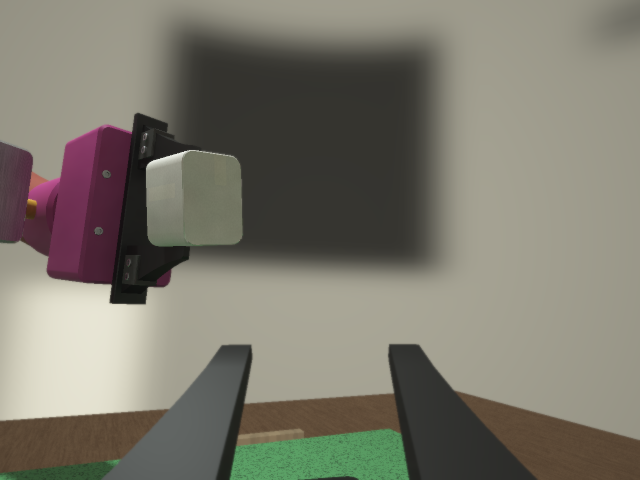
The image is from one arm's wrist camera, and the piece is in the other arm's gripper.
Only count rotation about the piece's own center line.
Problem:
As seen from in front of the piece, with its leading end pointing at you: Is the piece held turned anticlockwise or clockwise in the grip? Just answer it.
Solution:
anticlockwise
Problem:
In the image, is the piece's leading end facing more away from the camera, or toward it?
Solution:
toward
